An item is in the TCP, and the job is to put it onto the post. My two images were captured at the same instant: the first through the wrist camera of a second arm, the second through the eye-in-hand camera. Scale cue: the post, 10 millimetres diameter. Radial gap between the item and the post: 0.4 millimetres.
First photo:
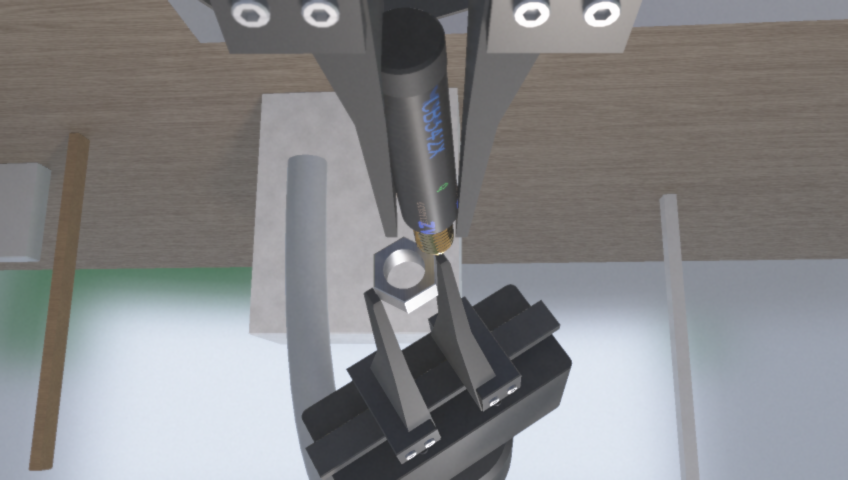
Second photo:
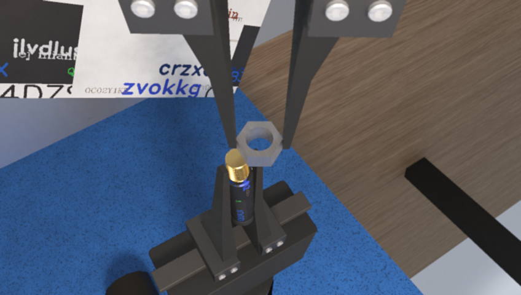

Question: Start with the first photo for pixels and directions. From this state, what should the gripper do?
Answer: Tilt the item's rear end 2° to the near side, pivoting on its leading end. Move the item 0.93 cm right and 0.31 cm to the far side. Then slide it straight on.
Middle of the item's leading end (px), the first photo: [404, 268]
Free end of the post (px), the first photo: [434, 237]
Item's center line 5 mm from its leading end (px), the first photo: [406, 275]
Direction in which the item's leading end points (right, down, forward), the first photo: [-0.08, -0.40, -0.91]
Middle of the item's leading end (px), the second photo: [259, 149]
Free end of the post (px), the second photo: [236, 158]
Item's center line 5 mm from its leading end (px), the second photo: [259, 143]
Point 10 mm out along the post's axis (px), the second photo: [235, 147]
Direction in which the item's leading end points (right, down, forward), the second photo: [0.02, 0.50, 0.87]
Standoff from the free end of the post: 0.75 cm
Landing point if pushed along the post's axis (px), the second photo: [259, 157]
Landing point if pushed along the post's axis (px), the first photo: [400, 256]

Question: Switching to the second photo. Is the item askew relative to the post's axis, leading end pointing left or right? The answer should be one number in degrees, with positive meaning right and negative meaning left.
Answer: 1

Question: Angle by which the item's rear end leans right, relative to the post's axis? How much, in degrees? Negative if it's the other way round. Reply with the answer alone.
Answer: -1
